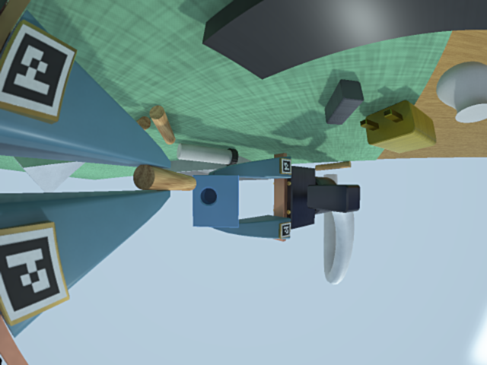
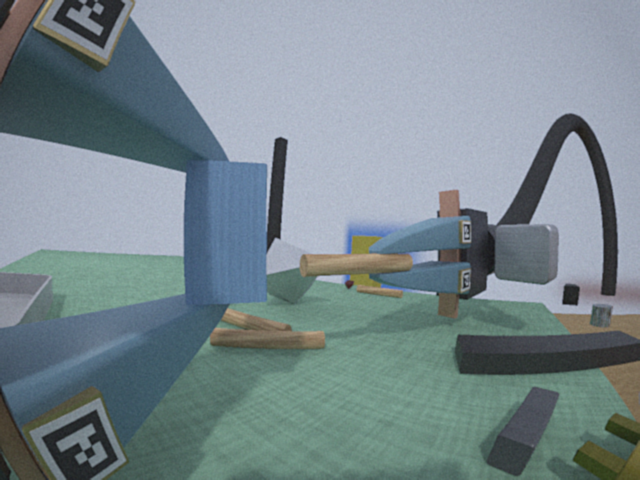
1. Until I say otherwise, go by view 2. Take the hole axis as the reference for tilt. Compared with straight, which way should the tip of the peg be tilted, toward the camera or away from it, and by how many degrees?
Away from the camera, 3°
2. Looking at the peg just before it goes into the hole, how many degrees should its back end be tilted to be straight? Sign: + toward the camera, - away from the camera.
+3°
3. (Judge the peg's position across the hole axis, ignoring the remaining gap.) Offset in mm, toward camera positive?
-11.7 mm
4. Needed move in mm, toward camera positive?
11.7 mm
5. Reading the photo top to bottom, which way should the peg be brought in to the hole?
Toward the top
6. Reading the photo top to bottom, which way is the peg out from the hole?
Toward the bottom
